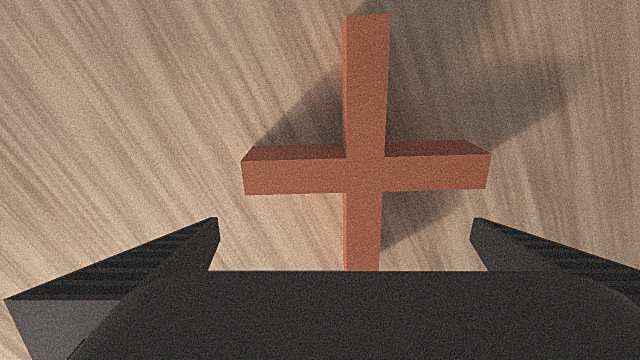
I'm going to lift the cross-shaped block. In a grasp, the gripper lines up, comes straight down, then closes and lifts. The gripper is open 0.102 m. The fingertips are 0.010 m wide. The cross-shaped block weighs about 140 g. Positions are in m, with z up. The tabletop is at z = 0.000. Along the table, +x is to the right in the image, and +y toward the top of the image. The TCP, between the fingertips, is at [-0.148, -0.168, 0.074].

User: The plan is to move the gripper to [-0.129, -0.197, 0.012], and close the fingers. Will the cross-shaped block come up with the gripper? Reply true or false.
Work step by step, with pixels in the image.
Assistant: Open fingertips: [285, 217] and [447, 217]
Their height above the table: 0.012 m
Way in: clear.
The fingers overlap it by 0.019 m from their tips.
Width at the pads: 0.020 m
Once gripped, the pads press on it head-on.
Weight: about 140 g
Center of mass: [361, 166], 0.035 m horizontally from the middle of where it's gripped
The pads can hold that.
Answer: true

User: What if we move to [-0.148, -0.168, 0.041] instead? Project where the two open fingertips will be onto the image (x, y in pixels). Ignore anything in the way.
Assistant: [239, 195] and [441, 195]

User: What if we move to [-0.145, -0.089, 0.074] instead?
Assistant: [195, 3] and [526, 3]

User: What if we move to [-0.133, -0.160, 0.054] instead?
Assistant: [263, 191] and [487, 191]

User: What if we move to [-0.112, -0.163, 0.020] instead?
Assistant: [311, 172] and [491, 172]

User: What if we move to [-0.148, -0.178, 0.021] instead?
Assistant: [249, 197] and [425, 197]

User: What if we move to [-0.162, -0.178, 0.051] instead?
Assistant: [206, 221] and [415, 221]

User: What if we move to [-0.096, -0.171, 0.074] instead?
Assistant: [346, 234] and [597, 234]
